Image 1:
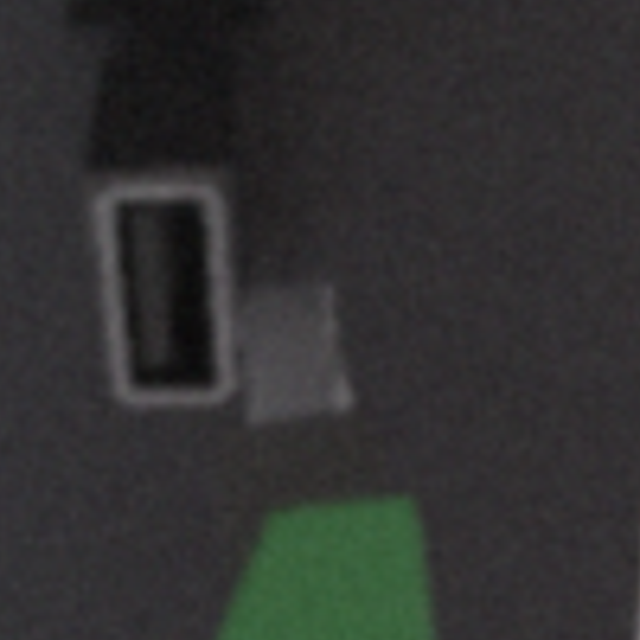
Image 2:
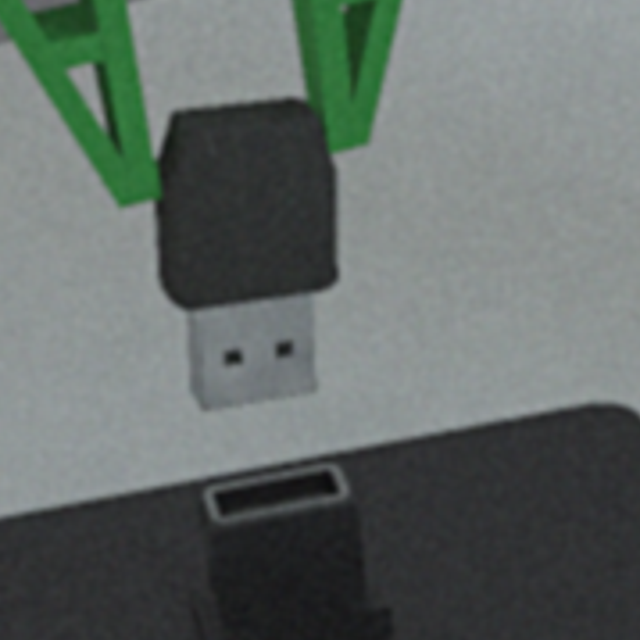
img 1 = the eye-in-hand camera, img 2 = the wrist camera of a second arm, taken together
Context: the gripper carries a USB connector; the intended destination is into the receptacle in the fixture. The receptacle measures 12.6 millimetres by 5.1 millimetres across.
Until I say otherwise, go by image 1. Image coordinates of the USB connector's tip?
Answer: [298, 377]

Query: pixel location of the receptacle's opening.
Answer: [167, 297]

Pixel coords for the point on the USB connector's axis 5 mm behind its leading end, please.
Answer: [306, 443]

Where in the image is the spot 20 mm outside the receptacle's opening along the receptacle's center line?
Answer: [146, 538]

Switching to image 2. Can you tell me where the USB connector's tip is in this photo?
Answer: [253, 393]

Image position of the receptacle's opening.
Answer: [276, 493]

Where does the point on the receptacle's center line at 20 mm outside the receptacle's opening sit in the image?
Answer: [256, 326]

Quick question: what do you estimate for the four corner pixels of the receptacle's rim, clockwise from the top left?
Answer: [210, 491], [331, 467], [342, 494], [219, 519]

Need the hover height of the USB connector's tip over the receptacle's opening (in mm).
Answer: 7.8 mm

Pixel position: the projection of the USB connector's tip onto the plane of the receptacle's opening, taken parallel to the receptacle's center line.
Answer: [261, 456]

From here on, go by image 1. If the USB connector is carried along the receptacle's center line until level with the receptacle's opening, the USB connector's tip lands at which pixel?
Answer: [298, 291]

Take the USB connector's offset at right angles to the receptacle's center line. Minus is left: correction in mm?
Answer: -7.0 mm

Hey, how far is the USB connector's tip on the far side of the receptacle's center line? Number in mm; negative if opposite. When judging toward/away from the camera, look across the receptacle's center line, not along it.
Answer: -0.7

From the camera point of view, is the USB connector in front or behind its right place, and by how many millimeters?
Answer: In front, 0.7 mm

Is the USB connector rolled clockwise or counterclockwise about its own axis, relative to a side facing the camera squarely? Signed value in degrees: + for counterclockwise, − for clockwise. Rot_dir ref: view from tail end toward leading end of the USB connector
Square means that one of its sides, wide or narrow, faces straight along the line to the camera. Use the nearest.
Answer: 3

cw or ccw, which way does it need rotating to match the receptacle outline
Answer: cw

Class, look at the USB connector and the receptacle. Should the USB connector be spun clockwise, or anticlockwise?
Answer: clockwise
